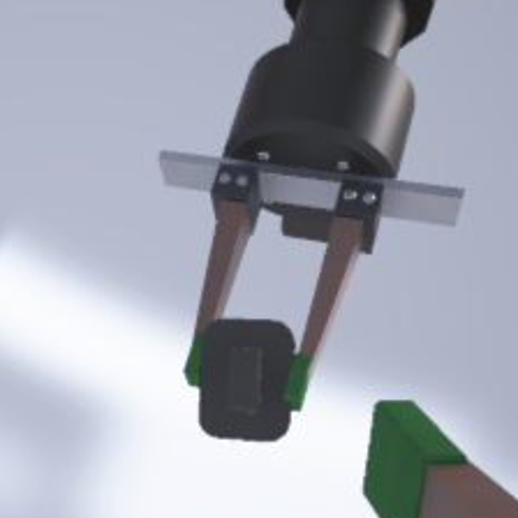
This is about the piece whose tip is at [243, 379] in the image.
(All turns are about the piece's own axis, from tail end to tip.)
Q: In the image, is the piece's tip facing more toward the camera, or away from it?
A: Toward
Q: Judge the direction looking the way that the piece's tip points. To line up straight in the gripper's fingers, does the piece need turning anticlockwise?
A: Yes
